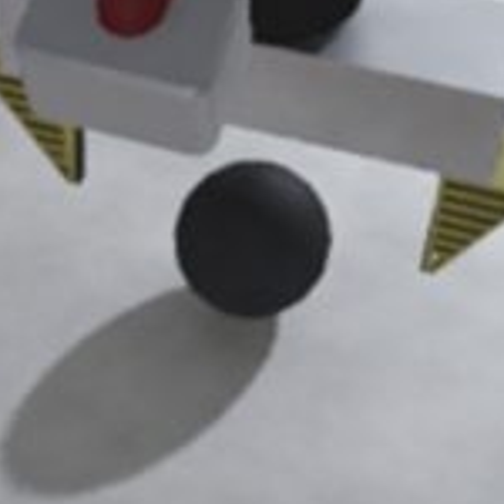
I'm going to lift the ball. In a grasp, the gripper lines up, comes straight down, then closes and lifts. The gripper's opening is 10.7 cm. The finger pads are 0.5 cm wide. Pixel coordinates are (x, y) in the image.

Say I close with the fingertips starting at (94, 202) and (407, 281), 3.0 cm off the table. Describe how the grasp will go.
It's held firmly, and lifts cleanly.
